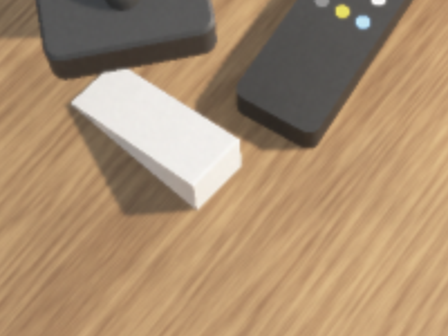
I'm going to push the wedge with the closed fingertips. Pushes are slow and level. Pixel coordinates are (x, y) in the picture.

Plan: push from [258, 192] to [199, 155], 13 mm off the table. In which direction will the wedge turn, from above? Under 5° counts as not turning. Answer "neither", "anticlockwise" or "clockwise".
neither
